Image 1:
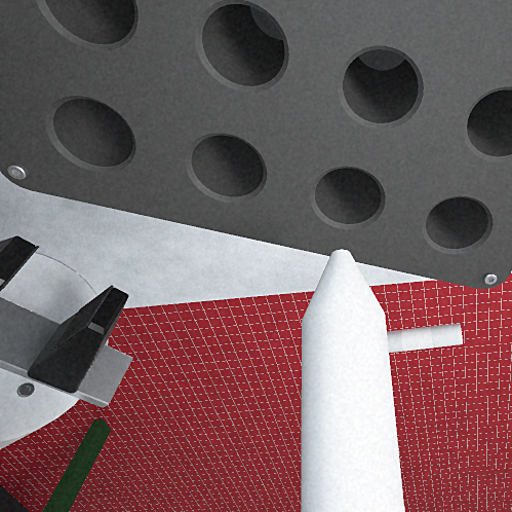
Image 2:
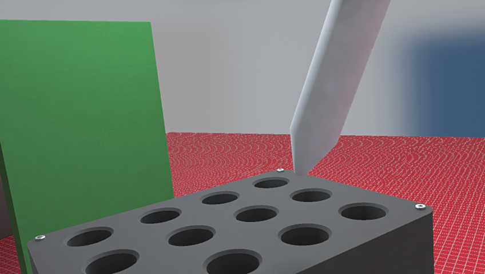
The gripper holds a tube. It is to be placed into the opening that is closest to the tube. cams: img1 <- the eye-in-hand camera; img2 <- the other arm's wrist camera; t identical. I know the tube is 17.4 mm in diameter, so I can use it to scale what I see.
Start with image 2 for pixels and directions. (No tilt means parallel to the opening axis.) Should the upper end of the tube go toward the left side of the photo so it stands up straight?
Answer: Yes
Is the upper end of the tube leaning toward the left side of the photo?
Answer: No
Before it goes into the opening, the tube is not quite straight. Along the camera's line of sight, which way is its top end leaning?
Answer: Toward the camera
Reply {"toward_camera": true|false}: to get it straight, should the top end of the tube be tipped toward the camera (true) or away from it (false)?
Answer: {"toward_camera": false}
